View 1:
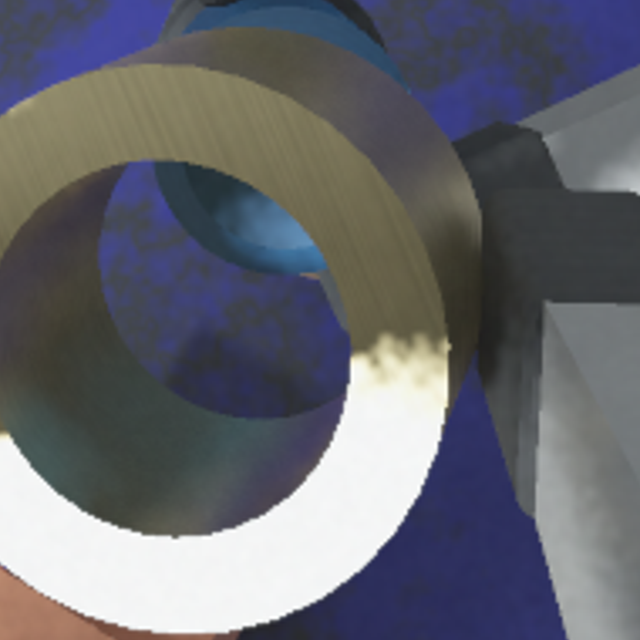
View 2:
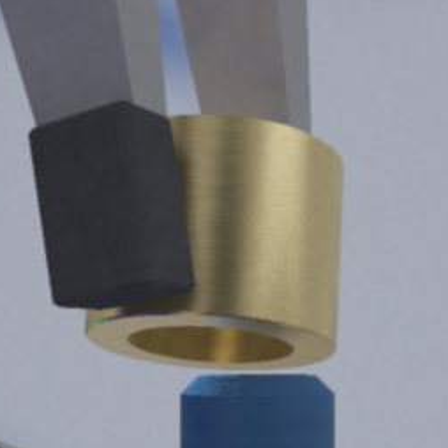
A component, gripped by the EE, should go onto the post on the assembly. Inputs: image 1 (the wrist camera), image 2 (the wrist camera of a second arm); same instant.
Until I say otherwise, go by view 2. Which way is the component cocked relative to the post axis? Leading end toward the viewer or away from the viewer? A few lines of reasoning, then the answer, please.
If it were straight, the component would be seen about 90° from end-on
It's seen about 102° from end-on
Its back end leans 102 - 90 = 12° away from the viewer, so its leading end points toward the viewer
Answer: toward
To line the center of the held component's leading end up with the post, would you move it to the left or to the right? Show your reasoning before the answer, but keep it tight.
Leading end at (210, 345), post at (257, 375)
Gap along the axis ≈ 3.2 mm
Pushed straight on, it lands at (210, 374)
Its miss has a component of 46.6 px to the left
Scale that way ≈ 8.88 px/mm
Offset = 46.6 / 8.88 = 5.2 mm
Answer: right
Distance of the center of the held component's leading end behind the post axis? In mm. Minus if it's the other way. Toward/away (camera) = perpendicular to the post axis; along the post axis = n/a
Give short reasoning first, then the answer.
Leading end at (210, 345), post at (257, 375)
Gap along the axis ≈ 3.2 mm
Pushed straight on, it lands at (210, 374)
Its miss has a component of 1.0 px away from the viewer
Scale that way ≈ 0.21 px/mm
Offset = 1.0 / 0.21 = 4.8 mm
Answer: +4.8
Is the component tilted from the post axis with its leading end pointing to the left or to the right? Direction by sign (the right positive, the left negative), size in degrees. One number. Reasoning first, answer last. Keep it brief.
Leading end at (210, 345)
20 mm back along its center line: (222, 181)
If it were straight, that would be at (210, 171)
The difference has a component of 10.6 px to the right
At about 8.57 px/mm, that's 10.6 / 8.57 = 1.2 mm
Its back end leans asin(1.2 / 20) = 3° that way, so its leading end points to the left
Answer: -3
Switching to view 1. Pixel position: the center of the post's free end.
(286, 144)
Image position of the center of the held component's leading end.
(251, 262)
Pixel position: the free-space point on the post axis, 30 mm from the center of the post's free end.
(306, 216)
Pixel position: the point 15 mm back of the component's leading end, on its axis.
(195, 317)
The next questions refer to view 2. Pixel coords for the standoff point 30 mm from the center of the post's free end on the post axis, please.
(257, 103)
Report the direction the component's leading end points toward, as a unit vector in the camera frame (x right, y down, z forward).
[-0.06, 0.98, -0.21]
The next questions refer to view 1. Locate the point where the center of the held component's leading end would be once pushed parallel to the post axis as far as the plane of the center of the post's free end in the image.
(250, 253)
